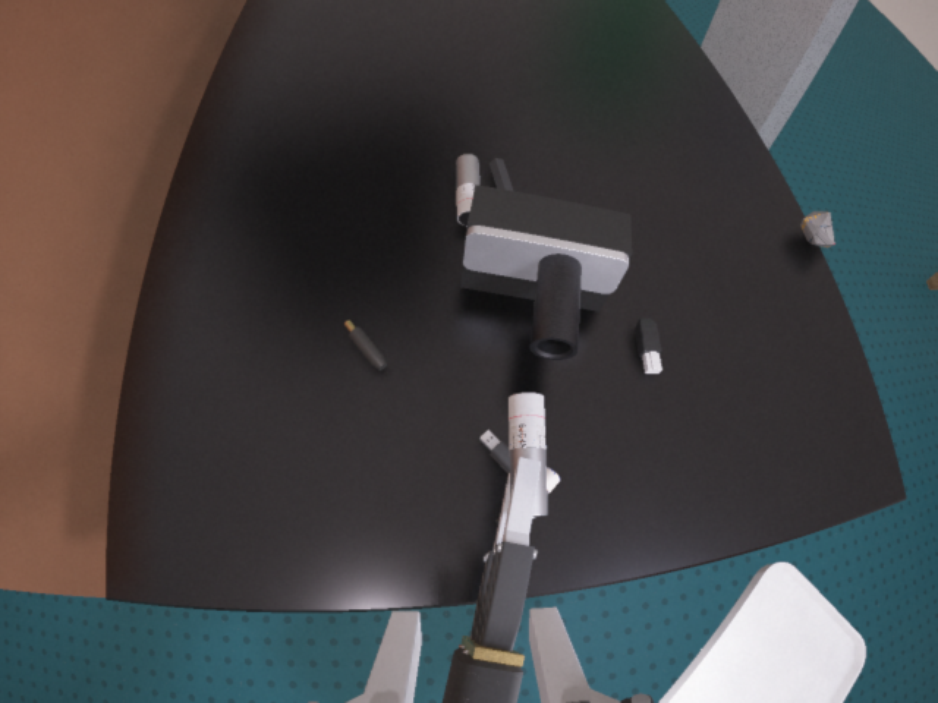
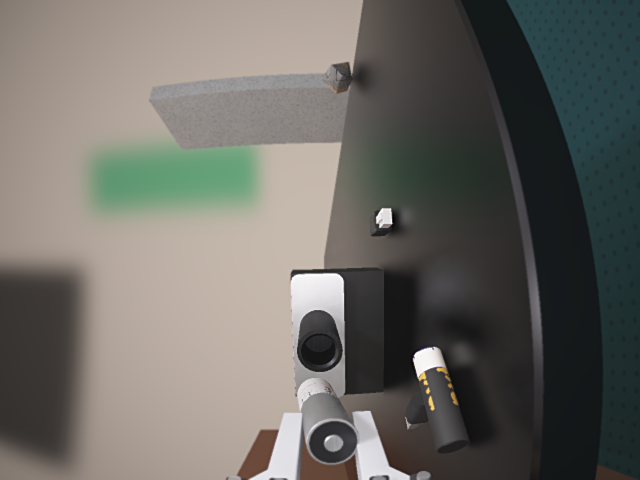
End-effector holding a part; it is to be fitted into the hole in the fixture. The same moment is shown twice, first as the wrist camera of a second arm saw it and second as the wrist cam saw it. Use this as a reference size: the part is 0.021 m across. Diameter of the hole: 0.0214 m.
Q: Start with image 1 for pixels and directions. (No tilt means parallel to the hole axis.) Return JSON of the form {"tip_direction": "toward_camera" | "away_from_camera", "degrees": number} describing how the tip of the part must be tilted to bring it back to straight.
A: {"tip_direction": "away_from_camera", "degrees": 6}
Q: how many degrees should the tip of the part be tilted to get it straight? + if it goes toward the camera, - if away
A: -6°
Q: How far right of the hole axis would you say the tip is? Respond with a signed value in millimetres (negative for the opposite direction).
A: -14.1
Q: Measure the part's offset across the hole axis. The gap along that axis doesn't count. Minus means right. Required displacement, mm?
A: -14.1 mm
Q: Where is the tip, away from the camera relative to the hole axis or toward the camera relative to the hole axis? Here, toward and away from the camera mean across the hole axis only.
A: Toward
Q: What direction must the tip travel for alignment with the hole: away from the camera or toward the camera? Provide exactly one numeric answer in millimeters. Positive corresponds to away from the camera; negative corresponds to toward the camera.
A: 6.2
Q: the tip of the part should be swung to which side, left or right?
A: right
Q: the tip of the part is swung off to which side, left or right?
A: left
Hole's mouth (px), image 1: x=553, y=349
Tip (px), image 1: x=525, y=397
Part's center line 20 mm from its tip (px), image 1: x=527, y=430
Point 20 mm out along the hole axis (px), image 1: x=551, y=378
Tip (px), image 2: x=315, y=394
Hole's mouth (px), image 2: x=319, y=351
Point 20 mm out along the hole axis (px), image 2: x=320, y=361
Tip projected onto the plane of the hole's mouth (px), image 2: x=314, y=371
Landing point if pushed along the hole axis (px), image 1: x=531, y=342
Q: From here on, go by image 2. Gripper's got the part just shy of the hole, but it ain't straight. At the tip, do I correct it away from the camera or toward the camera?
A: Toward
